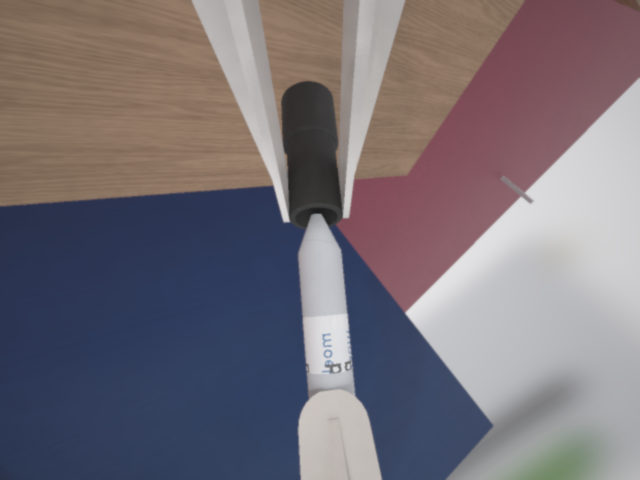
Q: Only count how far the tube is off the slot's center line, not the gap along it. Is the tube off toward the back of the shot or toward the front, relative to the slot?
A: Toward the front
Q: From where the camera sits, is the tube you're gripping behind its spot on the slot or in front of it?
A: In front
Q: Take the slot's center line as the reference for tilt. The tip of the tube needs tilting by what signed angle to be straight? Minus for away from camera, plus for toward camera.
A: -14°
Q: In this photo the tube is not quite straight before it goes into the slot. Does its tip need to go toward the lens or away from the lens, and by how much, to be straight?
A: Away from the lens, 14°
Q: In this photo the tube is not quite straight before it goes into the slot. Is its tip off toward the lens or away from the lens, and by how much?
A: Toward the lens, 14°
